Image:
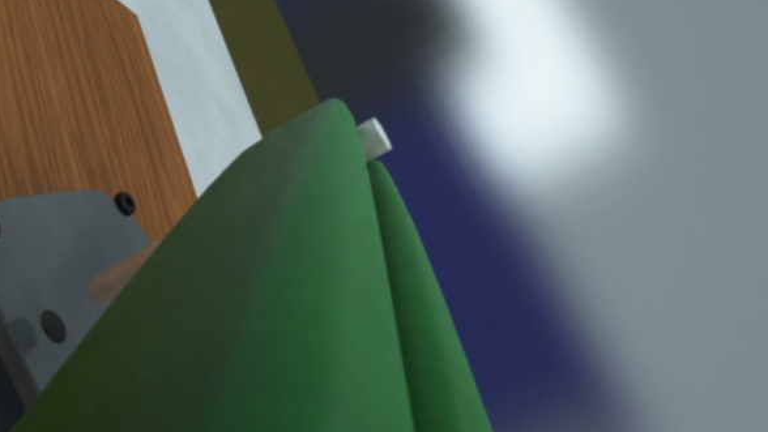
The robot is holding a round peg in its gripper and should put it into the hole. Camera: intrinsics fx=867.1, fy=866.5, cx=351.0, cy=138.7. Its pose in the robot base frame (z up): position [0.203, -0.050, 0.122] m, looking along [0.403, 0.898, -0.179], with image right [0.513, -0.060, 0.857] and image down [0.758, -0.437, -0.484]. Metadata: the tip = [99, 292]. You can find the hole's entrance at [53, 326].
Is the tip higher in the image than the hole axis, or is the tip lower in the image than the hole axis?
Higher

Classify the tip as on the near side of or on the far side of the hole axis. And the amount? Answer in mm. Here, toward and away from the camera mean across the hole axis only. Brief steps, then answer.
Tip at [99, 292], hole at [53, 326]
Gap along the axis ≈ 11.7 mm
Pushed straight in, it lands at [48, 321]
Its miss has a component of 1.6 px to the near side
Scale that way ≈ 3.11 px/mm
Offset = 1.6 / 3.11 = 0.5 mm
=> Near side, 0.5 mm

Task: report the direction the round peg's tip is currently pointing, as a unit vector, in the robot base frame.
[0.00, 0.00, -1.00]

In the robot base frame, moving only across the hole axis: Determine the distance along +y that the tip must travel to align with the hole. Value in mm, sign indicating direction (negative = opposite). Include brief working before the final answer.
Move toward the bottom of the picture ≈ 1.3 mm, along [0.91, -0.42, 0.00]
Move to the far side ≈ 0.5 mm, along [0.42, 0.91, 0.00]
y: 1.3 × -0.42 + 0.5 × 0.91 = -0.1 mm
=> -0.1

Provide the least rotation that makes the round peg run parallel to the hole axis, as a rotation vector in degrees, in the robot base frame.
[0, 0, 0]

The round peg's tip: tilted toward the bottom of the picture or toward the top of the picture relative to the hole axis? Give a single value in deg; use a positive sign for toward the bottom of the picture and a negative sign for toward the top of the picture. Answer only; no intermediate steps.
0
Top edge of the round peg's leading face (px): [91, 277]
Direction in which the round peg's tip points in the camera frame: [-0.86, 0.48, 0.18]
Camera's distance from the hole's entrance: 17.4 cm
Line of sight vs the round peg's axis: 61 degrees
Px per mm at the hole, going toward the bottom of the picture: 5.4
